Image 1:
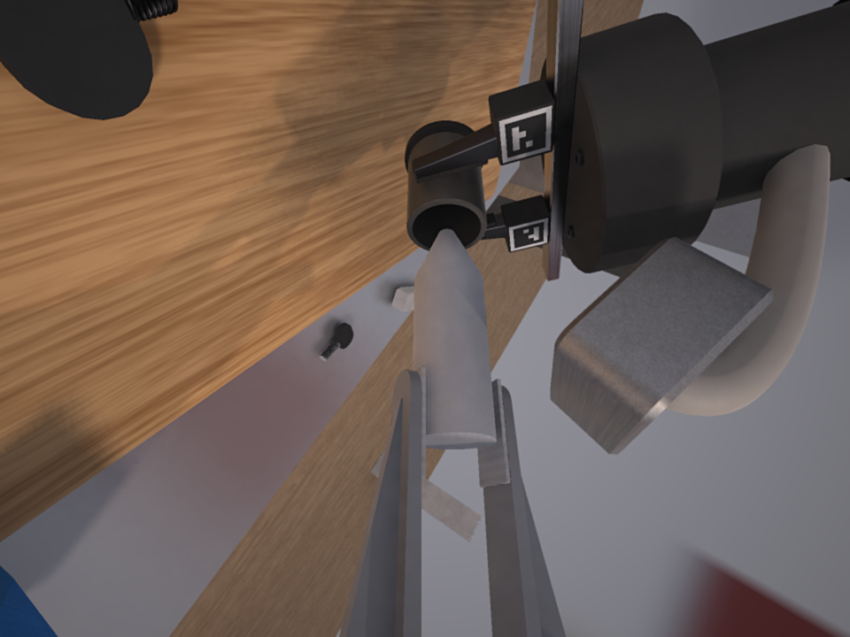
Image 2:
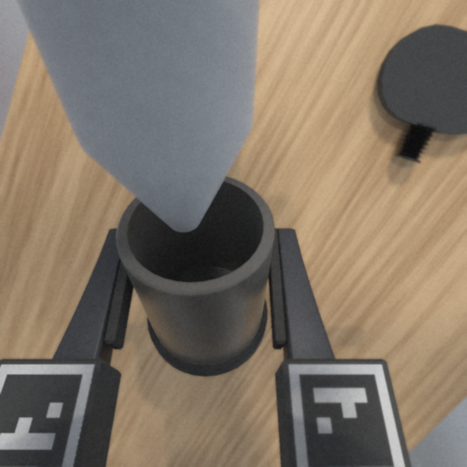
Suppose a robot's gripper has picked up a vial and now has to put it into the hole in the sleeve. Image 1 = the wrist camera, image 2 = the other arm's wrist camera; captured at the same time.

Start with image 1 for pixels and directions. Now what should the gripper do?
Shift the vial 2.1 mm toward the camera. Then slide it straight in.
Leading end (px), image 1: (446, 234)
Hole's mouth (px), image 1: (446, 229)
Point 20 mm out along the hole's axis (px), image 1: (448, 275)
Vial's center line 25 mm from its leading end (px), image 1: (448, 293)
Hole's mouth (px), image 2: (196, 223)
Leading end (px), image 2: (184, 220)
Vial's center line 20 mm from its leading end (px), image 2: (167, 120)
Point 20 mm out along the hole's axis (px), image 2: (182, 125)
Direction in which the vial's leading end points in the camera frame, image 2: [0.00, 0.63, 0.78]
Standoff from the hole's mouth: 0.6 mm
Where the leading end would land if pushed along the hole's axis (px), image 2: (184, 222)
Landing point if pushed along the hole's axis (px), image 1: (446, 233)

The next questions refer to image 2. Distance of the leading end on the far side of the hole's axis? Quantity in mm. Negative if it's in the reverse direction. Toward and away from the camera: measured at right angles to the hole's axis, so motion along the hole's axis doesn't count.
0.7

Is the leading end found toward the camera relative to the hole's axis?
No
